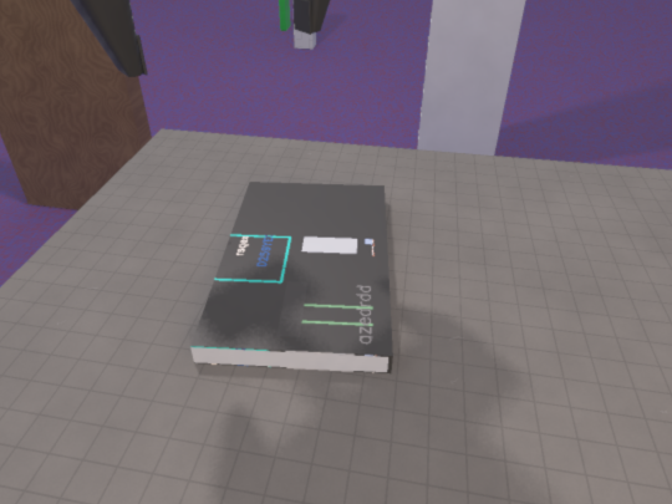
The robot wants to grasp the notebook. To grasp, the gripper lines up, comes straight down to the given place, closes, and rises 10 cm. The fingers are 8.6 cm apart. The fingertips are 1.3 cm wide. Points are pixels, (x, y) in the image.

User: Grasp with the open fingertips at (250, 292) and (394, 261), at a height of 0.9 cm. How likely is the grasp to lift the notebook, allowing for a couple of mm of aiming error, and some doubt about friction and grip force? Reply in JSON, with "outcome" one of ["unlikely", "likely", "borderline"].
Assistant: {"outcome": "unlikely"}
